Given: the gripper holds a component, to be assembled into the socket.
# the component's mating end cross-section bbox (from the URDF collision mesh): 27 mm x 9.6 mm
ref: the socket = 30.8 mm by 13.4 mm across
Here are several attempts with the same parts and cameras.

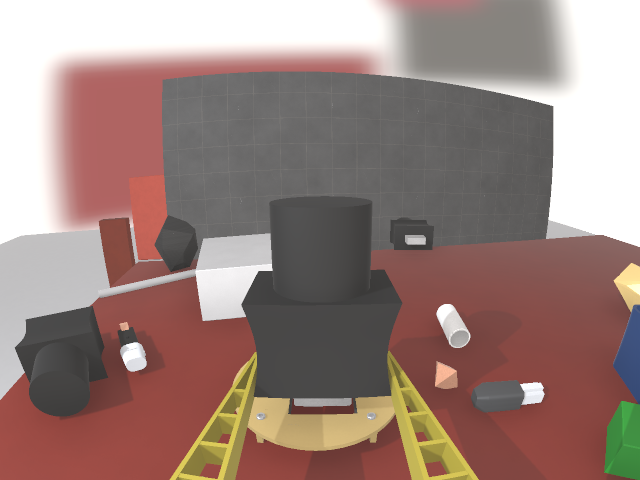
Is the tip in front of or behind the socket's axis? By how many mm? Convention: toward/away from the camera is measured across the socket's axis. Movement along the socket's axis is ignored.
0.0 mm
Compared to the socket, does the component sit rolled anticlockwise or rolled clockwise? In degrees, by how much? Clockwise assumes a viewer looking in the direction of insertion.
0 degrees
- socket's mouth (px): [322, 403]
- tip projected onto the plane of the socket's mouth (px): [322, 403]
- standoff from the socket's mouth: 2.6 mm

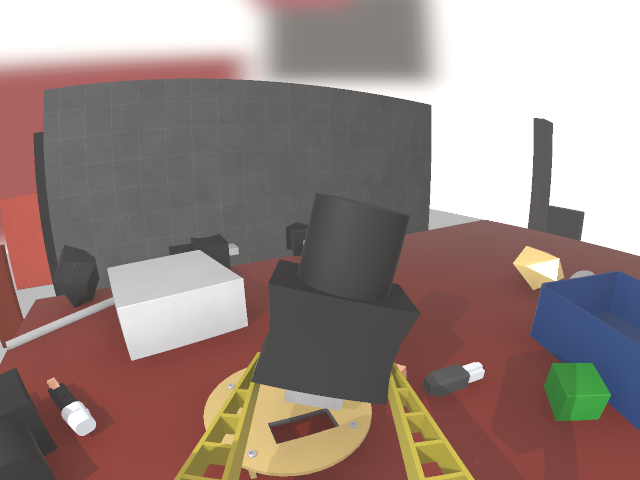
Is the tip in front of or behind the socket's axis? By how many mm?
behind, 2.5 mm
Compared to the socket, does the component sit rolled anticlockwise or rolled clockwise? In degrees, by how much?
clockwise, 23 degrees
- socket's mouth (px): [303, 425]
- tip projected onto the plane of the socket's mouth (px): [312, 421]
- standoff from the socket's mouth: 15.1 mm

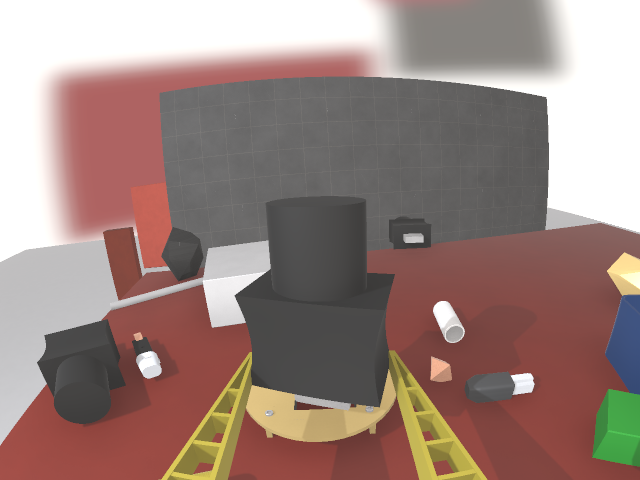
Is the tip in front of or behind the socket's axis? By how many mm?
in front, 13.4 mm
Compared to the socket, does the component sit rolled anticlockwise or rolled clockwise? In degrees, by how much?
clockwise, 17 degrees
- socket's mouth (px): [325, 399]
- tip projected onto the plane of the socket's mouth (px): [325, 416]
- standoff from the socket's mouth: 11.8 mm

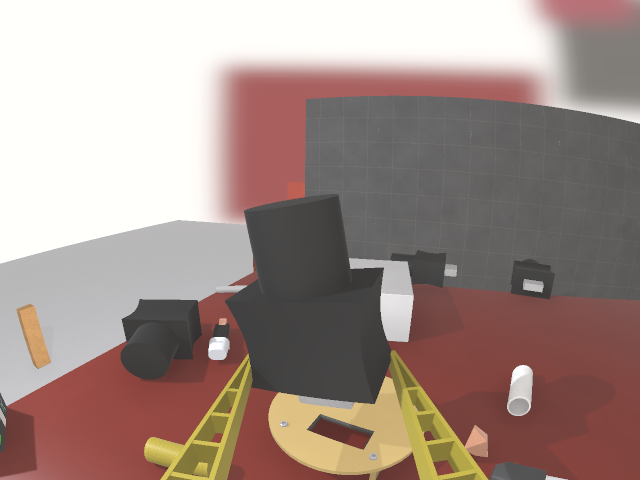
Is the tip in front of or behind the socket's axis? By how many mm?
in front, 3.7 mm
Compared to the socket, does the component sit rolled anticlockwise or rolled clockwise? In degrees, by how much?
anticlockwise, 6 degrees
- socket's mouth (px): [340, 431]
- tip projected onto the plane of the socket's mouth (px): [327, 435]
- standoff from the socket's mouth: 25.2 mm
